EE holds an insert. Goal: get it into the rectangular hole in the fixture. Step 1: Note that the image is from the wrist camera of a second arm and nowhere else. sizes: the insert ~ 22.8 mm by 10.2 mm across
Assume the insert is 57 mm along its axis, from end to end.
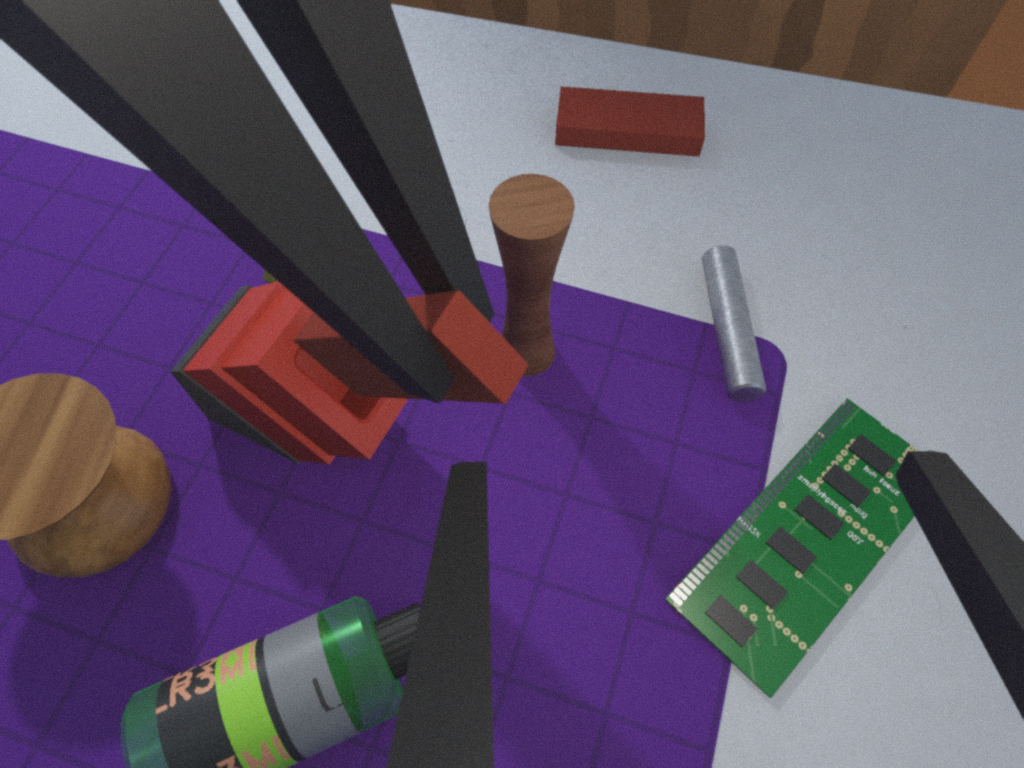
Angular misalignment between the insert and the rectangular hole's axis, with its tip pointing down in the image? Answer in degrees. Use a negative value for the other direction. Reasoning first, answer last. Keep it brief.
Tip at (338, 353)
50 mm back along its center line: (461, 349)
If it were straight, that would be at (465, 342)
The difference has a component of 6.6 px down in the image
At about 5.02 px/mm, that's 6.6 / 5.02 = 1.3 mm
Its back end leans asin(1.3 / 50) = 1° that way, so its tip points up in the image
Answer: -1
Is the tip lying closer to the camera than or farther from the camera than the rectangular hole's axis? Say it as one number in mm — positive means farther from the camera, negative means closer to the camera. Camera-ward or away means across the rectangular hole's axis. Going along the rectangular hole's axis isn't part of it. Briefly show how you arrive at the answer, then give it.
Tip at (338, 353), rectangular hole at (345, 373)
Gap along the axis ≈ 6.6 mm
Pushed straight in, it lands at (325, 354)
Its miss has a component of 18.9 px closer to the camera
Scale that way ≈ 3.45 px/mm
Offset = 18.9 / 3.45 = 5.5 mm
Answer: -5.5
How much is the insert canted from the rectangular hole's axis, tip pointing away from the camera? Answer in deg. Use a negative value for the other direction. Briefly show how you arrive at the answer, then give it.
Tip at (338, 353)
50 mm back along its center line: (461, 349)
If it were straight, that would be at (465, 342)
The difference has a component of 4.9 px closer to the camera
At about 3.88 px/mm, that's 4.9 / 3.88 = 1.3 mm
Its back end leans asin(1.3 / 50) = 1° that way, so its tip points farther from the camera
Answer: 1
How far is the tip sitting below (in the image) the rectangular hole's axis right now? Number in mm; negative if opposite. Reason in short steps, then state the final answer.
Tip at (338, 353), rectangular hole at (345, 373)
Gap along the axis ≈ 6.6 mm
Pushed straight in, it lands at (325, 354)
Its miss has a component of 19.5 px up in the image
Scale that way ≈ 3.88 px/mm
Offset = 19.5 / 3.88 = 5.0 mm
Answer: -5.0
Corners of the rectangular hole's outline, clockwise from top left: (324, 320), (391, 383), (365, 423), (294, 361)
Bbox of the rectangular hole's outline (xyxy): [294, 320, 391, 423]
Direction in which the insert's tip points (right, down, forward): [-0.66, -0.01, 0.75]
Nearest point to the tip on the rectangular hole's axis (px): (358, 372)
